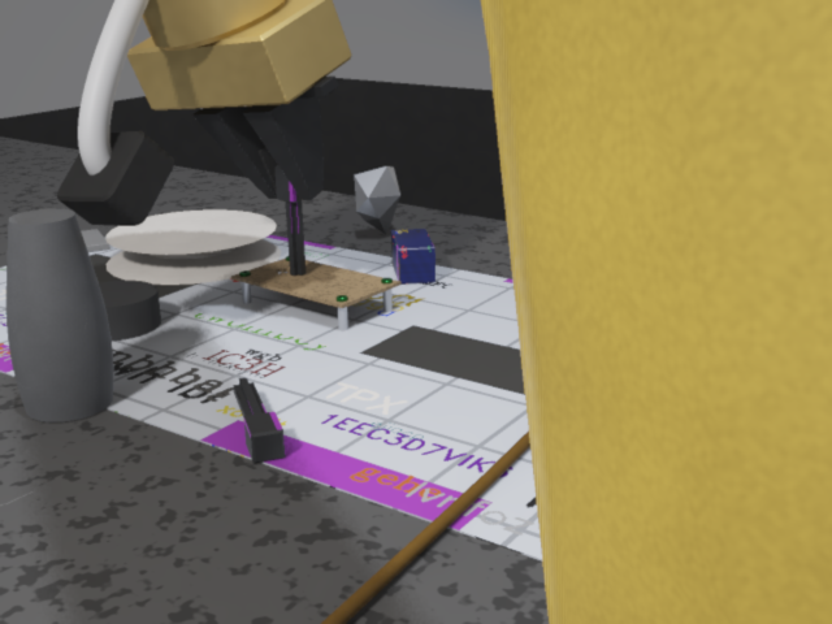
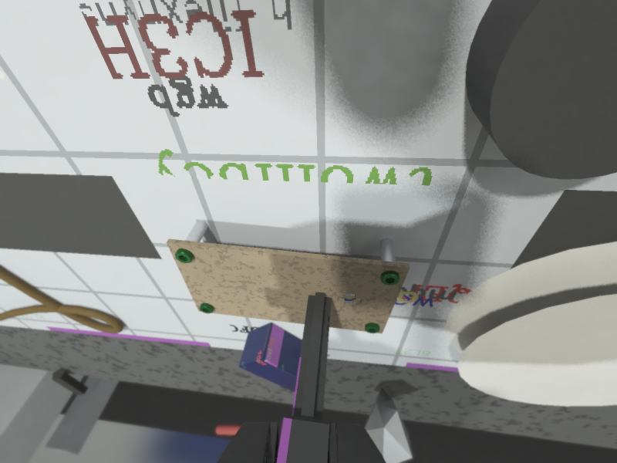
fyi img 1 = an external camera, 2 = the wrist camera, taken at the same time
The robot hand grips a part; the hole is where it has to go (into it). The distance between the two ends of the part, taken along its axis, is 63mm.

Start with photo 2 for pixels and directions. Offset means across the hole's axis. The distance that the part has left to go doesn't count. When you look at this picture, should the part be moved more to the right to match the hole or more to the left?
right
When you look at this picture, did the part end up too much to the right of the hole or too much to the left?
left
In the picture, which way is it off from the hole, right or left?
left
